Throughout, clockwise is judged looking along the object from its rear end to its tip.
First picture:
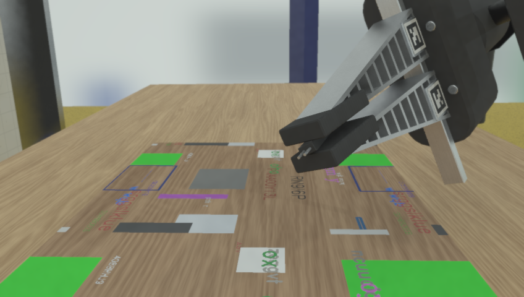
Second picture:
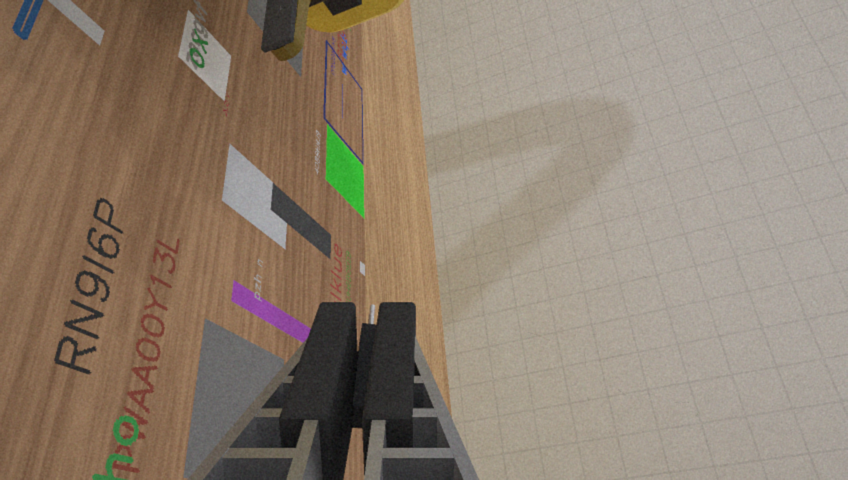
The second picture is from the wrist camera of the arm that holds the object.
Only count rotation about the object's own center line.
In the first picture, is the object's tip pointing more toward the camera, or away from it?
Toward
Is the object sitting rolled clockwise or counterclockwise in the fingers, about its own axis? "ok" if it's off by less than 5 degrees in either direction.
Clockwise
